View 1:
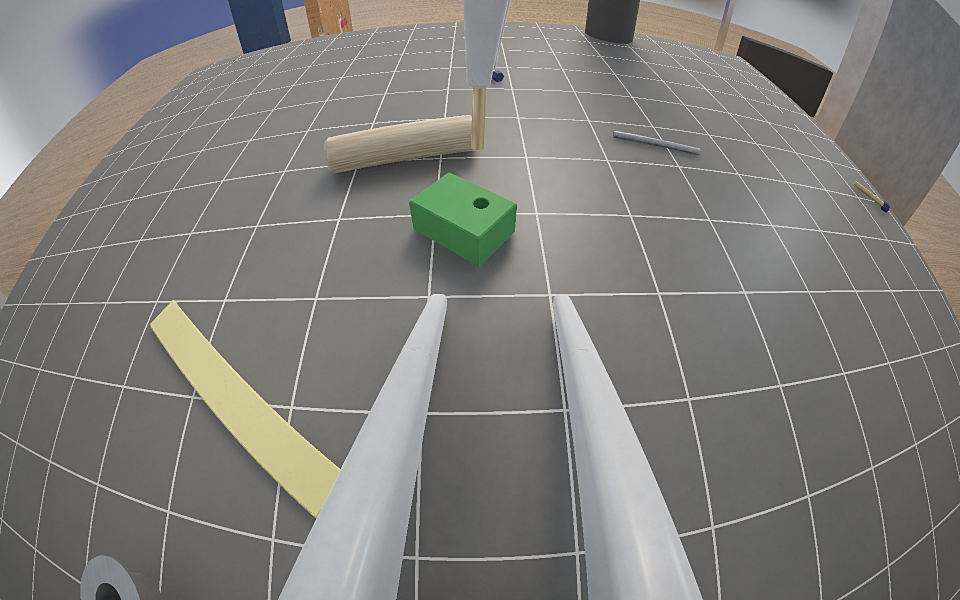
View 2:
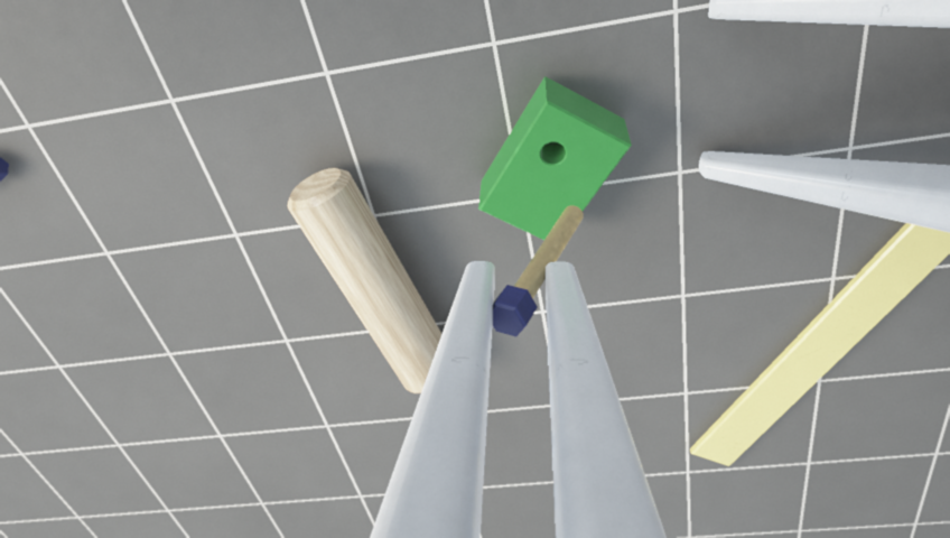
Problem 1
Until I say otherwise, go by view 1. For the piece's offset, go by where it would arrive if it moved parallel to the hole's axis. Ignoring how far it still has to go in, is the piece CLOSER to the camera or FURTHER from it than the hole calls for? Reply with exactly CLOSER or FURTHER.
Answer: CLOSER

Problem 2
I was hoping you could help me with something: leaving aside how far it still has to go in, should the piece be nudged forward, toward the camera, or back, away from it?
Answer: back

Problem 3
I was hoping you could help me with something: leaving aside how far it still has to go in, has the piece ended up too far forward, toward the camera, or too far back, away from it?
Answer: forward

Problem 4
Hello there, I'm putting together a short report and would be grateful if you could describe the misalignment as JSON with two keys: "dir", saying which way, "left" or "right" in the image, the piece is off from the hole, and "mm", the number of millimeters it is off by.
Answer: {"dir": "left", "mm": 1.2}

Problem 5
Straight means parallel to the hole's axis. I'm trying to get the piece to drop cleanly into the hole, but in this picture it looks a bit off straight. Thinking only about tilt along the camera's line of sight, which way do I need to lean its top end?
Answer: Toward the camera

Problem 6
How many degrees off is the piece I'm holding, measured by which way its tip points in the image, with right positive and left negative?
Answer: -3°
